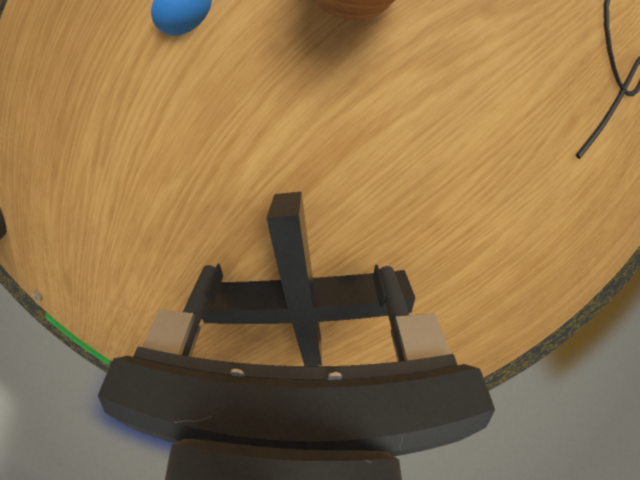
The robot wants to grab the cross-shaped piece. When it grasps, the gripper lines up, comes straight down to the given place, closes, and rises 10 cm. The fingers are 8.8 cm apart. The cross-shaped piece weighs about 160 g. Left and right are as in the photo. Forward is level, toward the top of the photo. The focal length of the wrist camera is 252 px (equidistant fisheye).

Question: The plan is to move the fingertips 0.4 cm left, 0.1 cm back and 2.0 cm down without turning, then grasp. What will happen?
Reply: It's held firmly, and lifts cleanly.
